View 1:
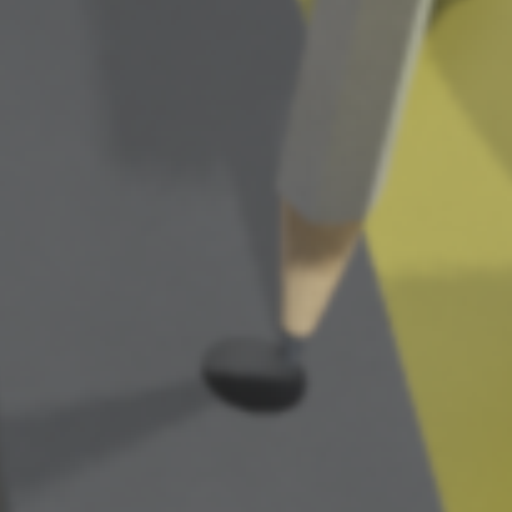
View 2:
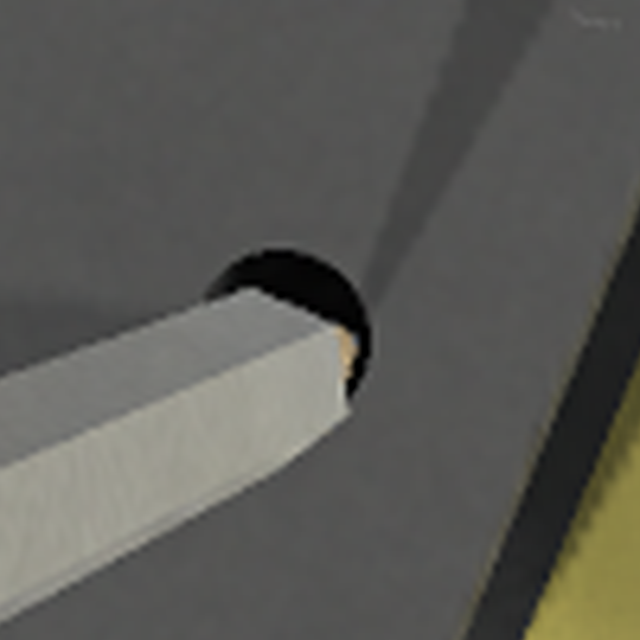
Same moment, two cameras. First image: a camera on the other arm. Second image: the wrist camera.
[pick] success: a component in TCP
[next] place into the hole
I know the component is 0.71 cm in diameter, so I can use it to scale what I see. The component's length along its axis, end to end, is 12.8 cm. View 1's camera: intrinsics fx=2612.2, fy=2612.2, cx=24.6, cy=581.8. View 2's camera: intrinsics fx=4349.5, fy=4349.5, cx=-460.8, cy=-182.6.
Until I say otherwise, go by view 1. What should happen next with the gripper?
Tilt the component's back end 4 degrees to the right and 4 degrees away from the viewer, pivoting on its leading end. Shift the component 2.0 mm to the left and 1.9 mm toward the viewer. Then slide it straight in.
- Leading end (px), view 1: [288, 364]
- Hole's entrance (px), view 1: [253, 375]
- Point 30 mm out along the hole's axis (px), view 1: [369, 23]
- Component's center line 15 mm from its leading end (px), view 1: [325, 204]
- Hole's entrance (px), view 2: [282, 337]
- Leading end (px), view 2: [348, 340]
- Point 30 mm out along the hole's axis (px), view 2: [182, 419]
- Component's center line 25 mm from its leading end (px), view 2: [214, 401]
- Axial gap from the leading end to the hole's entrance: 0.2 mm
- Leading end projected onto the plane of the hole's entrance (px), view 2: [348, 340]
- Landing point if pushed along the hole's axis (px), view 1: [287, 365]
